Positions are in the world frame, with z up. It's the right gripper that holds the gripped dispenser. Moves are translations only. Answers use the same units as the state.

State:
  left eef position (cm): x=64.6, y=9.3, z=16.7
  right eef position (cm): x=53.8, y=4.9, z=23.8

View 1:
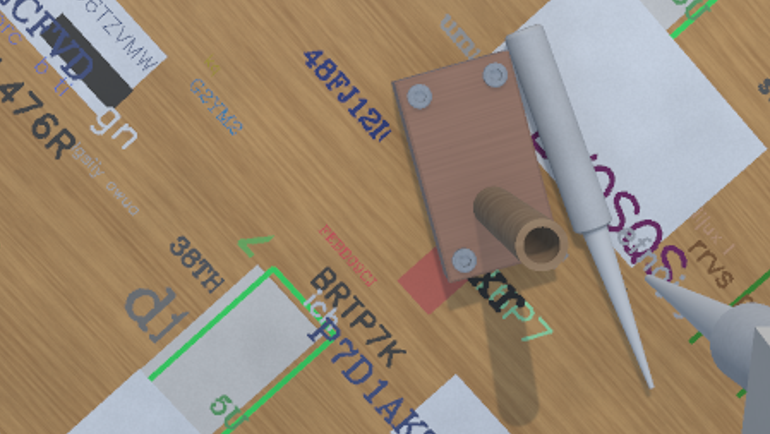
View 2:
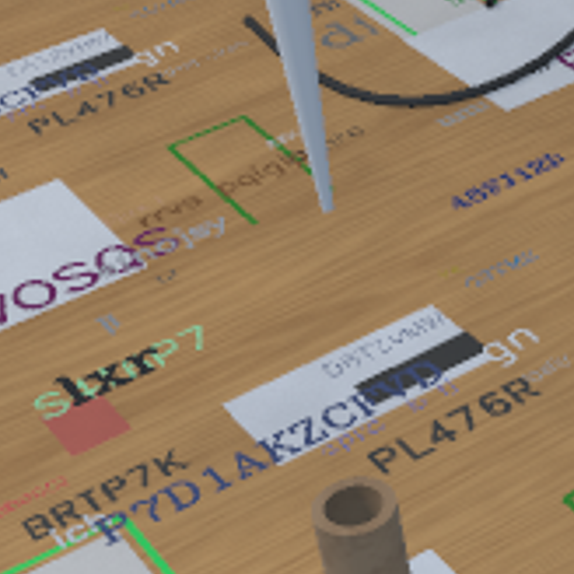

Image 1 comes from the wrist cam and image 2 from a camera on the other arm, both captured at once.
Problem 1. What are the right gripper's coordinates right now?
x=53.8, y=4.9, z=23.8
